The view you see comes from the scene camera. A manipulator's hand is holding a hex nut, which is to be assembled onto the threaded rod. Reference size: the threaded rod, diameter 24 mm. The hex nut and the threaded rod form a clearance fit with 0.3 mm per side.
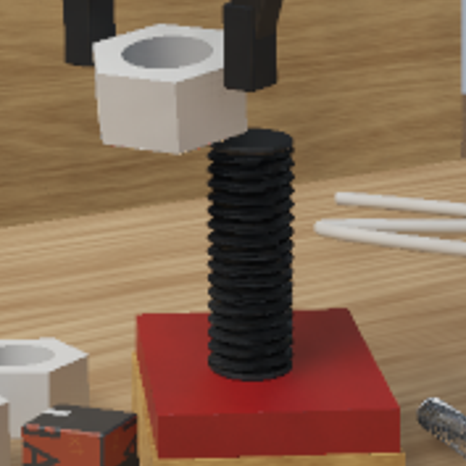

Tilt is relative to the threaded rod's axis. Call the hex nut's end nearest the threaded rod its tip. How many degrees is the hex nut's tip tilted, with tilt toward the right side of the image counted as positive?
2°
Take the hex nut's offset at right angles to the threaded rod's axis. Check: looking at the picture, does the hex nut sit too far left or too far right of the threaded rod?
Too far left
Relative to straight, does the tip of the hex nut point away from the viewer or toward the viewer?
away
